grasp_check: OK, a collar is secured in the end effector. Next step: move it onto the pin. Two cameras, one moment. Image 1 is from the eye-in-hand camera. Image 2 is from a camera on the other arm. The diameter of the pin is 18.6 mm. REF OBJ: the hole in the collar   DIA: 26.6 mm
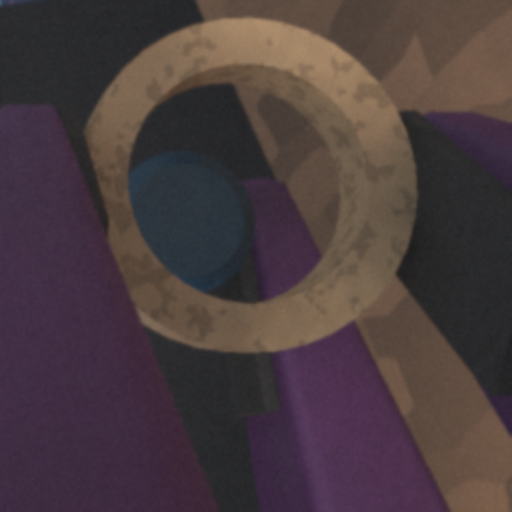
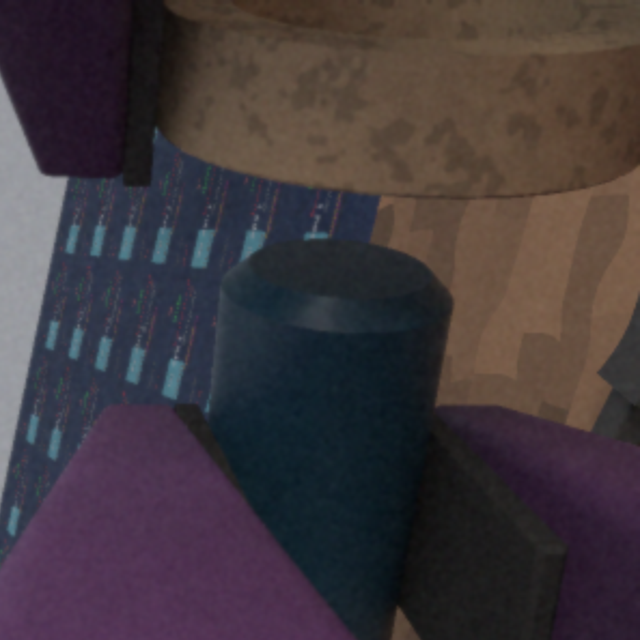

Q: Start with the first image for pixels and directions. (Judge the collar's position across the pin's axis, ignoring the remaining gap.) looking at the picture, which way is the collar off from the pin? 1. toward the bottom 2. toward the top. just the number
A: 2
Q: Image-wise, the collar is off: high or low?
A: High
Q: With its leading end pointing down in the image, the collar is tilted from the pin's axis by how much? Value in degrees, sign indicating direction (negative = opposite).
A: 0
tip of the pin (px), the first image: [186, 220]
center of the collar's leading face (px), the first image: [227, 193]
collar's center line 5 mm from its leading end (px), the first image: [238, 187]
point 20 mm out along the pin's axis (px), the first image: [223, 201]
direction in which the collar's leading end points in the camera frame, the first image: [-0.01, 0.13, 0.99]
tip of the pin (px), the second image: [339, 267]
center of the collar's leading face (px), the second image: [390, 131]
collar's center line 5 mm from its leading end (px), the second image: [400, 66]
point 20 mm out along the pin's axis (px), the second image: [375, 10]
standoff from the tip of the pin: 10.6 mm
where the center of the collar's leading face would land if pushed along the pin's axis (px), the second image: [370, 259]
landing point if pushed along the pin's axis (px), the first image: [207, 203]
